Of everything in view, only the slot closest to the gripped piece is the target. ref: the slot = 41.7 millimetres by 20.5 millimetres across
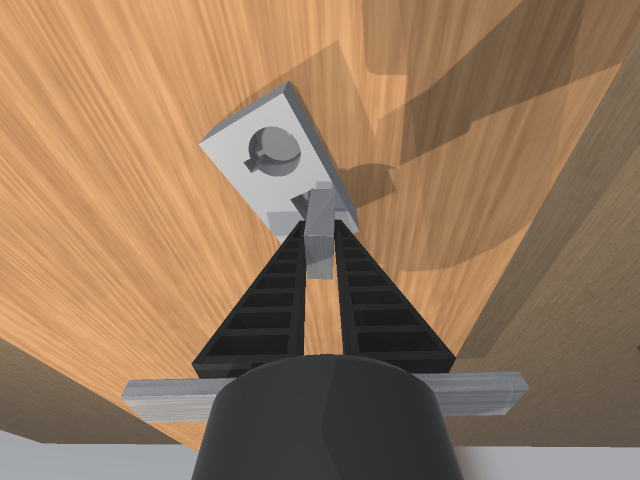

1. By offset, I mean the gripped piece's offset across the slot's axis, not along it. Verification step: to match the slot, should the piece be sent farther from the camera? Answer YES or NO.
YES
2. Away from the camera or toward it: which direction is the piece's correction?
Away from the camera.
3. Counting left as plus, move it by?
6.3 mm
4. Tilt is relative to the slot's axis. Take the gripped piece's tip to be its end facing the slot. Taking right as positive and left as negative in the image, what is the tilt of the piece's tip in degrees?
3°
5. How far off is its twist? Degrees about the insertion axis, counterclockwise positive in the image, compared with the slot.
-26
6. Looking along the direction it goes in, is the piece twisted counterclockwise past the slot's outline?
No.
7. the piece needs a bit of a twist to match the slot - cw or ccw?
ccw
